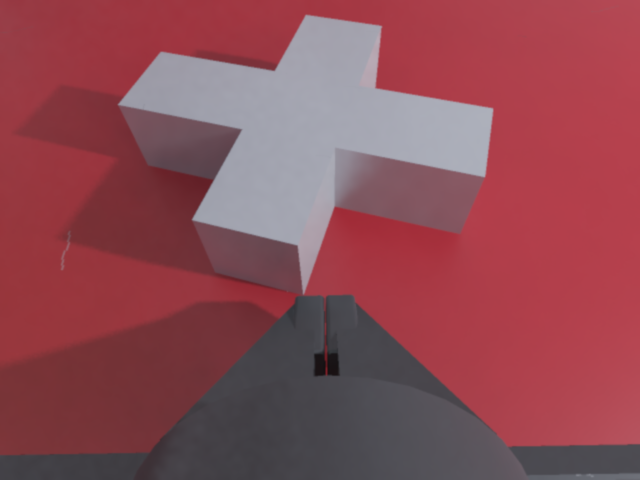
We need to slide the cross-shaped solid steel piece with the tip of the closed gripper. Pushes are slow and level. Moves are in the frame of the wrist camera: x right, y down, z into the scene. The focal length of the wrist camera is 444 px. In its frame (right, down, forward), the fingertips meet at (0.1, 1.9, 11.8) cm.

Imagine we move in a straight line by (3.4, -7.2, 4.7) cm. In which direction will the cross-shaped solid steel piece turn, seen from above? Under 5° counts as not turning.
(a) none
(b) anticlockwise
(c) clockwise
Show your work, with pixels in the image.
The push goes from (325, 313) to (413, 98).
In the image, it goes mostly up.
The center of mass is at (304, 139).
The push's line passes right of the center of mass.
Pushing up, right of the center of mass, turns it counterclockwise.
Answer: b
